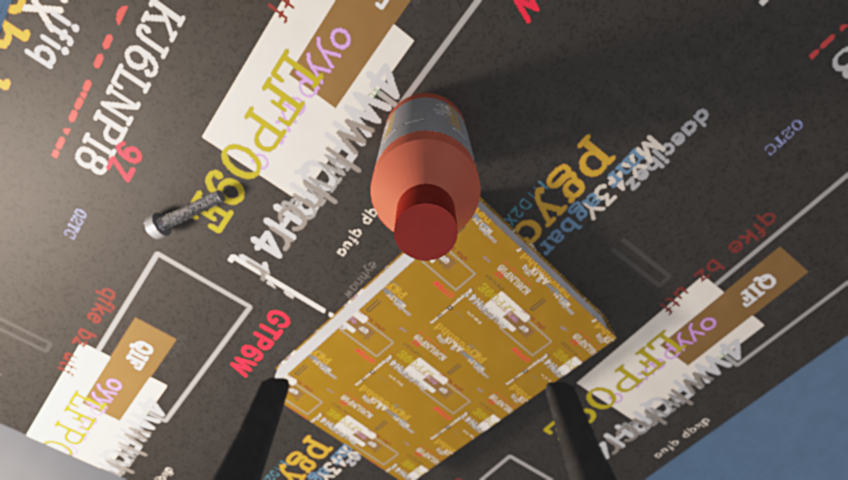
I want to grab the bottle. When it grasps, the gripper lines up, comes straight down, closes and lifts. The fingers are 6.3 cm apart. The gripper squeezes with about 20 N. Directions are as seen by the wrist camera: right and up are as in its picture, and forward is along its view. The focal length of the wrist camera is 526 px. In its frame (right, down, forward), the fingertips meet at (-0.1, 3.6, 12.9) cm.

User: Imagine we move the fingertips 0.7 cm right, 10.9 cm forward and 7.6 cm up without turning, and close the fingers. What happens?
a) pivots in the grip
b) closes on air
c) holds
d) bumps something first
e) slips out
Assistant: b

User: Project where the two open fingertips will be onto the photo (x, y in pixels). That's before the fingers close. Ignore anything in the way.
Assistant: (365, 148) and (505, 151)

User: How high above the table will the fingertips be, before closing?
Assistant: 13.2 cm
